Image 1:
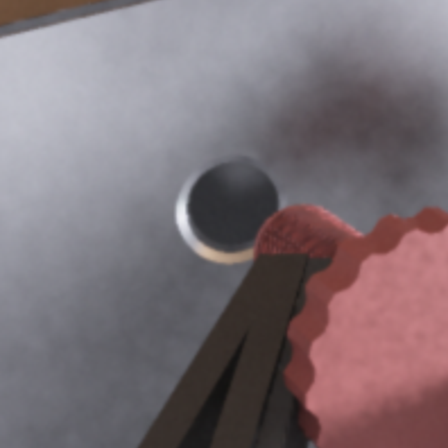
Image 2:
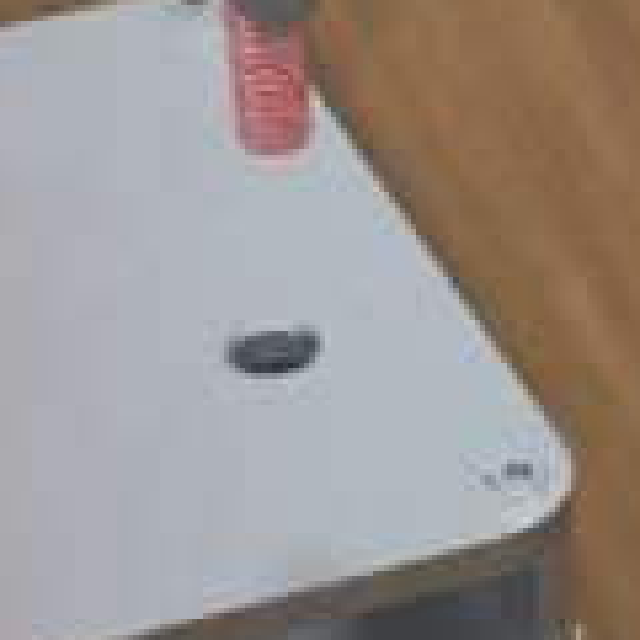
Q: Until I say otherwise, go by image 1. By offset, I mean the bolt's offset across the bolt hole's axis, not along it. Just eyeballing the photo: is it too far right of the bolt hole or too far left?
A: It's too far right.
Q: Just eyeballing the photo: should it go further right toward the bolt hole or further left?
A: It should go further left.
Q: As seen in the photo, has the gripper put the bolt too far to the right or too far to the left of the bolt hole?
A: It has put it too far to the right.
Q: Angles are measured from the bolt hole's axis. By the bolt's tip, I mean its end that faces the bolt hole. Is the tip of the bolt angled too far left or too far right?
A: Too far left
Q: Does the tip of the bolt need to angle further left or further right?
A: Further right
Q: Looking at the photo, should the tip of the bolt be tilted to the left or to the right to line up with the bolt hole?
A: To the right.
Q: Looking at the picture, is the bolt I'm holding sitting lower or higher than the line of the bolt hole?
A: higher
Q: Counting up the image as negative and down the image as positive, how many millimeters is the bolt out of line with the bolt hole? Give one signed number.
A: -1.8 mm
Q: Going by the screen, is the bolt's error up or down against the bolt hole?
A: The error is up on the screen.
